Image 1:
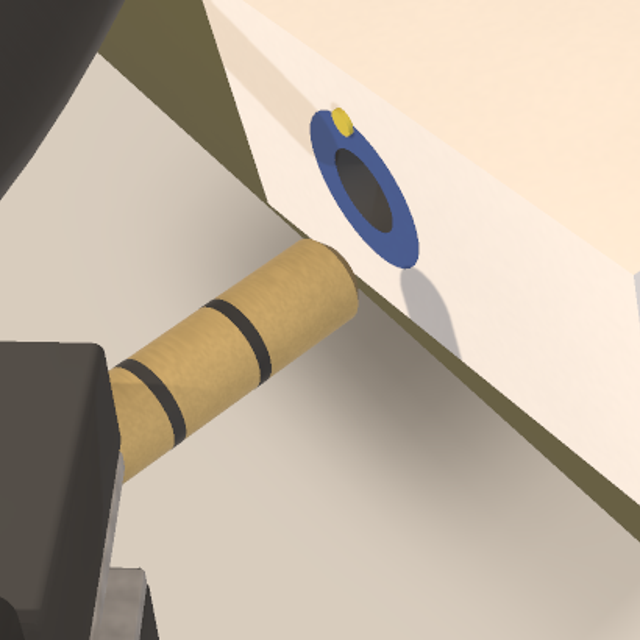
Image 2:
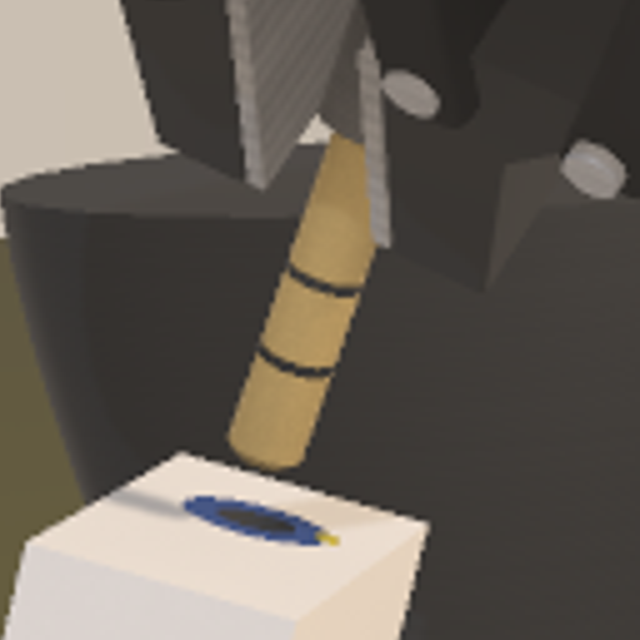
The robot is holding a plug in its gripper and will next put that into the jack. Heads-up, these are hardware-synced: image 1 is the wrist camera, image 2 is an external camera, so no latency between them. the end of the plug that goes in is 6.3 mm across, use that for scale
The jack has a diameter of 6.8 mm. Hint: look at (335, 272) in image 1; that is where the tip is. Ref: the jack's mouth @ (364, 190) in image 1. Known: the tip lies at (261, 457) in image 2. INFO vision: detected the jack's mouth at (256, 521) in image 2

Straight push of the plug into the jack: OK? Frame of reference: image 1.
No. Swing the plug's back end 12° away from the camera, pivoting on its tip. Move the plug 3.6 mm up in the image and 4.4 mm away from the camera. Then guide it straight in.
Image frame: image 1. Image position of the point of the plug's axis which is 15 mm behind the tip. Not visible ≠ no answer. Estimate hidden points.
(170, 389)
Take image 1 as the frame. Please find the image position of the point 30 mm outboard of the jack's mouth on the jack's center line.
(9, 419)
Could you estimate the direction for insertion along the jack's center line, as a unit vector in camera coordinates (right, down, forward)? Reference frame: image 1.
[0.79, -0.57, 0.24]
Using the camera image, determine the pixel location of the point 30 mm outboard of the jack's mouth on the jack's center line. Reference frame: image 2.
(342, 174)
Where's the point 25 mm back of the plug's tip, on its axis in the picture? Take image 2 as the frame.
(356, 184)
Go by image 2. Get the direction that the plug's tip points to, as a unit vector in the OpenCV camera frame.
[-0.27, 0.84, 0.47]
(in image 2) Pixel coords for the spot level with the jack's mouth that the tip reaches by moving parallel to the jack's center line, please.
(242, 532)
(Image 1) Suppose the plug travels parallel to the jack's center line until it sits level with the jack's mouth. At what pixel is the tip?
(410, 223)
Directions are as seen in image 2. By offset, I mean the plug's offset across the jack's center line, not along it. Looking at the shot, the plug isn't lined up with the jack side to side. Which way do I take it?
Right
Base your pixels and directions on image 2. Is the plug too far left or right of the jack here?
left
